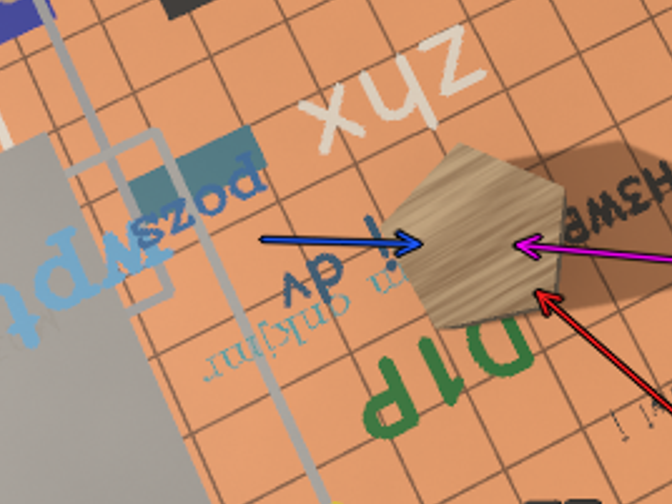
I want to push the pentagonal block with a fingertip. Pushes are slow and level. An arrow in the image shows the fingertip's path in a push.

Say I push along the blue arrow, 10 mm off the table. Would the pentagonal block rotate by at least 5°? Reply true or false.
false
